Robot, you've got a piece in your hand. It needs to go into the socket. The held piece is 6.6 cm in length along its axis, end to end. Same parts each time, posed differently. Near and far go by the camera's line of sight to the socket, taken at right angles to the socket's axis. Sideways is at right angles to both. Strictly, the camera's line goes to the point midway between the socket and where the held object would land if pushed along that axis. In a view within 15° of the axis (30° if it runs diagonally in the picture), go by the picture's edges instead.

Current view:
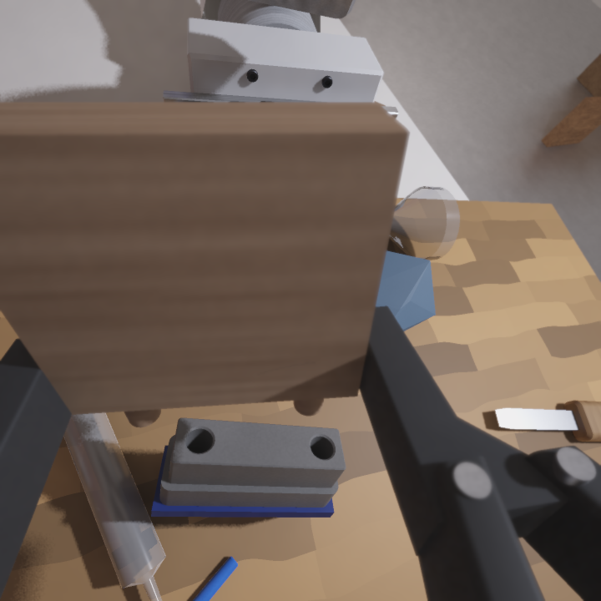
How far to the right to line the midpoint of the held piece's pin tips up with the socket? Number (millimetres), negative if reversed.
12.3

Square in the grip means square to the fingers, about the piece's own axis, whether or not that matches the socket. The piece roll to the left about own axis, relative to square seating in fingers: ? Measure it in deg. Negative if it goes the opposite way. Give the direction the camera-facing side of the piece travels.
4

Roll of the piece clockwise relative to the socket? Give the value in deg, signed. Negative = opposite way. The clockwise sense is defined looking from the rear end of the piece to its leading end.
0

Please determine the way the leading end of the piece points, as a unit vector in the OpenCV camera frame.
[-0.02, 0.77, 0.64]

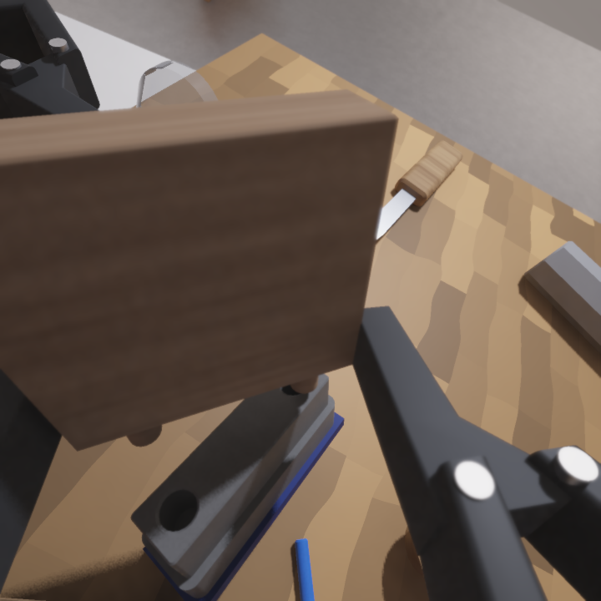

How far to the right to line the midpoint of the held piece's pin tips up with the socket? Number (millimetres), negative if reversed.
0.7

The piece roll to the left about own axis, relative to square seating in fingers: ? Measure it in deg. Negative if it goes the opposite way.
-12

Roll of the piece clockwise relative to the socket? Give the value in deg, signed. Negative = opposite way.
31

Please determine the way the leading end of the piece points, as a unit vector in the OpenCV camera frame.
[-0.01, 0.73, 0.68]

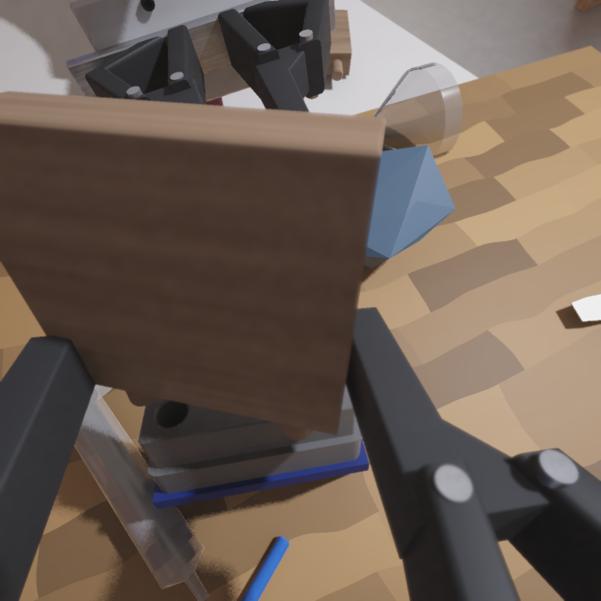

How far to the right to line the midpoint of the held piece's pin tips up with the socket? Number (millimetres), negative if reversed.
7.6

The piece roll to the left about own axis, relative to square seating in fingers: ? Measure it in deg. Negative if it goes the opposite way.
21

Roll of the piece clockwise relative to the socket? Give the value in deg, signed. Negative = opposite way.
21

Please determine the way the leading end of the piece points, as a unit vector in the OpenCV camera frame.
[-0.02, 0.77, 0.64]

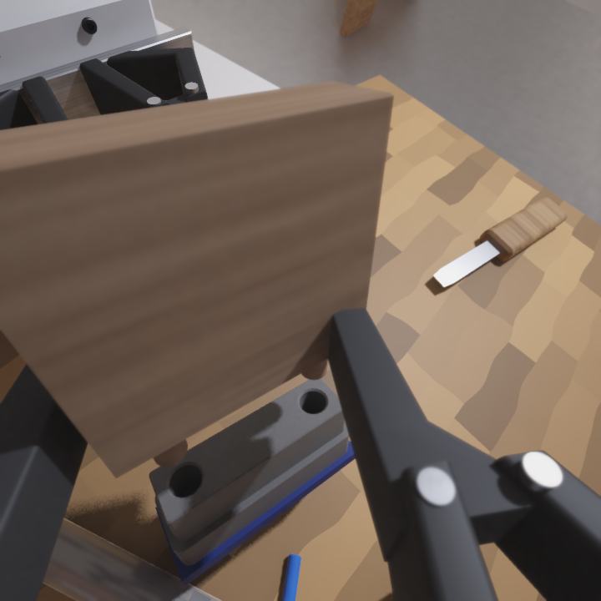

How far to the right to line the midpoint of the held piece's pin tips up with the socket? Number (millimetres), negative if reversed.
-0.1

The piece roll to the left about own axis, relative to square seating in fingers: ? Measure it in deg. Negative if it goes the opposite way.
-26

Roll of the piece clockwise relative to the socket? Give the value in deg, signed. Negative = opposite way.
0

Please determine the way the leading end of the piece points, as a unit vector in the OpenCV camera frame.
[0.02, 0.77, 0.64]
